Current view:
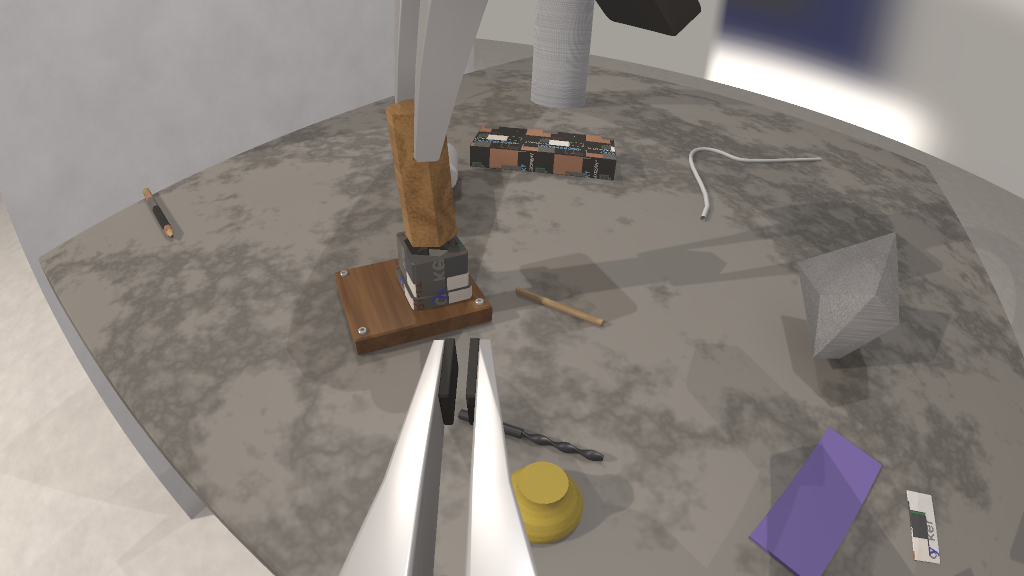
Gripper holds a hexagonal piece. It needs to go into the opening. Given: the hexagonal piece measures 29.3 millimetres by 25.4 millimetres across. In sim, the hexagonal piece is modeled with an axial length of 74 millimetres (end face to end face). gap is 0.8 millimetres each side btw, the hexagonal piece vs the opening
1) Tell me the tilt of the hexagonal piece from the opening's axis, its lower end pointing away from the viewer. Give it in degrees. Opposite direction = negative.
0
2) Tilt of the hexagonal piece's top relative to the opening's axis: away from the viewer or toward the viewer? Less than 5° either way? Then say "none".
none
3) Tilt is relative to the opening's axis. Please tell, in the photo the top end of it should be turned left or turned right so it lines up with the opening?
right
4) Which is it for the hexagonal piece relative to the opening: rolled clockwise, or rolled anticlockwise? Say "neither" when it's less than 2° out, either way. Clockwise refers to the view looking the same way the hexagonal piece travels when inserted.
neither
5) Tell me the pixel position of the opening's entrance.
[430, 242]
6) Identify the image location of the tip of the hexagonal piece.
[431, 234]
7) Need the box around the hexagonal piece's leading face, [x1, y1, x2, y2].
[406, 222, 456, 247]
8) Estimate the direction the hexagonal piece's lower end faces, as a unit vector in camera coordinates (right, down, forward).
[0.04, 0.79, 0.61]
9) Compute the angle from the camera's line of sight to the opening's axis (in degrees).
59
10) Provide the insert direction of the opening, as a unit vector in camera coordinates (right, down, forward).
[-0.04, 0.81, 0.59]
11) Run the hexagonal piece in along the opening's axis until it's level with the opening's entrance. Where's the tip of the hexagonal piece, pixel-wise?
[431, 241]
